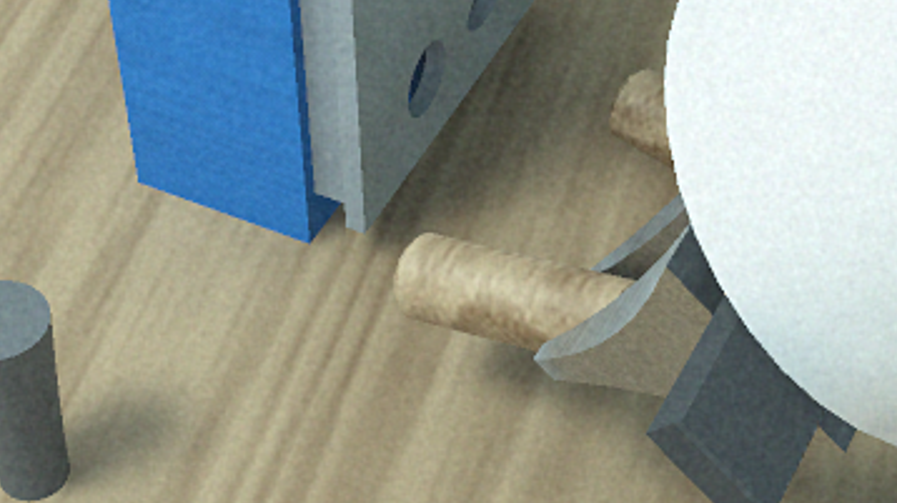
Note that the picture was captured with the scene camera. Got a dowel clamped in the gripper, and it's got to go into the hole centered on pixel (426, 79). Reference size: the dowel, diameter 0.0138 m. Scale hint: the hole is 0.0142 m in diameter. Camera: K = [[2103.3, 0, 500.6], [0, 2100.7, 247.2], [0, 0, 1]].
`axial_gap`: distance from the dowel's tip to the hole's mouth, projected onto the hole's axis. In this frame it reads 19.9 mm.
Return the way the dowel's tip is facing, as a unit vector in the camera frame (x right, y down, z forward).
[-0.86, -0.20, 0.47]

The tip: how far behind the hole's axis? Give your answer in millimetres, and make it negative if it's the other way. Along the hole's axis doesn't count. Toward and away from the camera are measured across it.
-31

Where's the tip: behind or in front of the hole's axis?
in front

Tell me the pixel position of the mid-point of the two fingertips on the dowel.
[568, 325]

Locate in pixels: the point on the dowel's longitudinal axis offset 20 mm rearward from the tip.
[524, 301]

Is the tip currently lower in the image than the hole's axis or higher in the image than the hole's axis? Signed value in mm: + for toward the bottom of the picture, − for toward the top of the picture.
+31

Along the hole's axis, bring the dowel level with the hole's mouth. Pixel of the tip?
[301, 234]

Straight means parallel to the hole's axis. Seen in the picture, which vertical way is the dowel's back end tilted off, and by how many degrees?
Up, 6°

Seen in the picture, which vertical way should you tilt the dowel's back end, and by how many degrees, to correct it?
Down, 6°

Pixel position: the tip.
[413, 274]

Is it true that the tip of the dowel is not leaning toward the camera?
Yes

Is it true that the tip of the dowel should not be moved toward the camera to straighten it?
No

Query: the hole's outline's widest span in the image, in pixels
81

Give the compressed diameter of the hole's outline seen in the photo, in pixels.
28

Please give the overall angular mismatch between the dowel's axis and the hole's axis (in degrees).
12
